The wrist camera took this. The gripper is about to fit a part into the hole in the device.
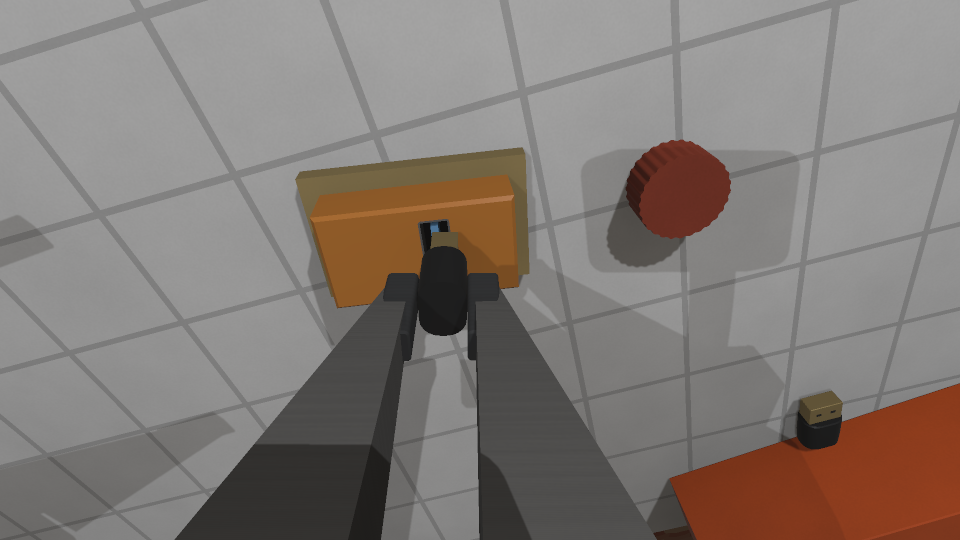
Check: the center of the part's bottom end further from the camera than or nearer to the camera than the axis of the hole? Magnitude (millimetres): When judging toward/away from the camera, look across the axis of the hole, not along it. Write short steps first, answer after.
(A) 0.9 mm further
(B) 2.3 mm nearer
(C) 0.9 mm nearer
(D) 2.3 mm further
Tip at (445, 253), hole at (436, 244)
Gap along the axis ≈ 1.6 mm
Pushed straight in, it lands at (445, 250)
Its miss has a component of 6.5 px further from the camera
Scale that way ≈ 2.82 px/mm
Offset = 6.5 / 2.82 = 2.3 mm
=> D

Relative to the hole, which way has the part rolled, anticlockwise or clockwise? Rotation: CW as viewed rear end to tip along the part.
clockwise

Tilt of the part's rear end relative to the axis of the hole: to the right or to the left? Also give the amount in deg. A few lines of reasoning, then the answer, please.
Tip at (445, 253)
20 mm back along its center line: (443, 290)
If it were straight, that would be at (447, 290)
The difference has a component of 4.0 px to the left
At about 3.69 px/mm, that's 4.0 / 3.69 = 1.1 mm
Its rear end leans asin(1.1 / 20) = 3° that way, so its tip points to the right
=> 3° left

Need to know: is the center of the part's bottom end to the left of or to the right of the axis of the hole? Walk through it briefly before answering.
Tip at (445, 253), hole at (436, 244)
Gap along the axis ≈ 1.6 mm
Pushed straight in, it lands at (445, 250)
Its miss has a component of 8.8 px to the right
Scale that way ≈ 3.27 px/mm
Offset = 8.8 / 3.27 = 2.7 mm
=> right
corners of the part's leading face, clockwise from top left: (432, 231), (458, 231), (458, 273), (434, 273)
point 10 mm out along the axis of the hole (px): (437, 261)
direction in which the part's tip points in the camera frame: [-0.03, -0.54, 0.84]
